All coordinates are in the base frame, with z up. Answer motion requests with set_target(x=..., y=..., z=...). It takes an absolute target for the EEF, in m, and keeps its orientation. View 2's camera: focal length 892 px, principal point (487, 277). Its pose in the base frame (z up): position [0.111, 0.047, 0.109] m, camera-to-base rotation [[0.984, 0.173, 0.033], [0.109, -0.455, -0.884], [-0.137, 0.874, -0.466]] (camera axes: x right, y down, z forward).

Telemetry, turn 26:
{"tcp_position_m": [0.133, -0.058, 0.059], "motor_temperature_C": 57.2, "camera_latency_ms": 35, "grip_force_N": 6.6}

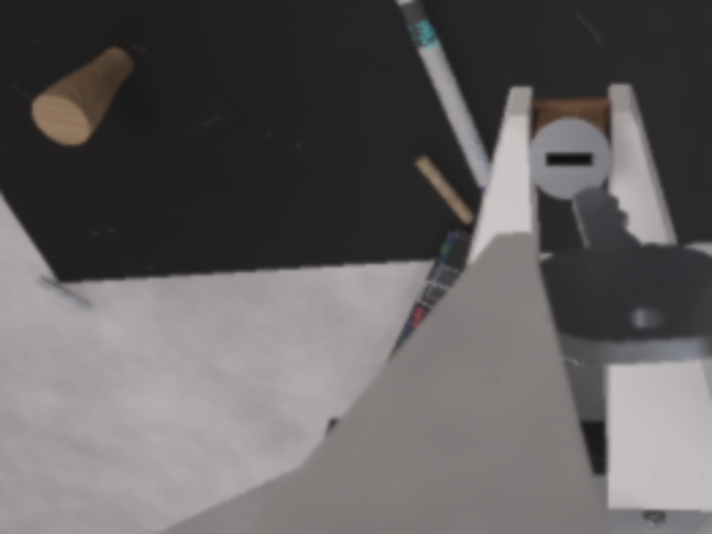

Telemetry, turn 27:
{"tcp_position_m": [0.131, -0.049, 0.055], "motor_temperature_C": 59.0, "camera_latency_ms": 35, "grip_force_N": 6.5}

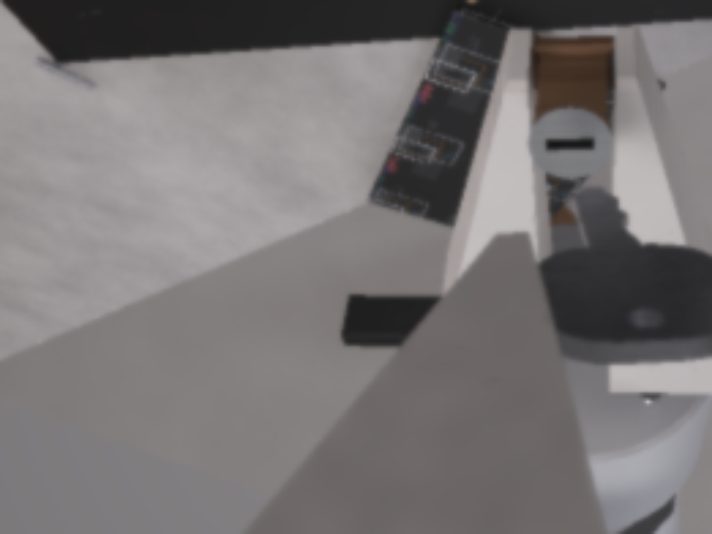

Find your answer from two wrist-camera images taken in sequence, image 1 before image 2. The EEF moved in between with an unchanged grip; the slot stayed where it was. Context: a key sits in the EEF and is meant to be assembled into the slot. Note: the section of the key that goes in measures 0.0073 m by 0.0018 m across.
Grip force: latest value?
6.5 N

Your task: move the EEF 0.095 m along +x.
set_target(x=0.226, y=-0.049, z=0.055)
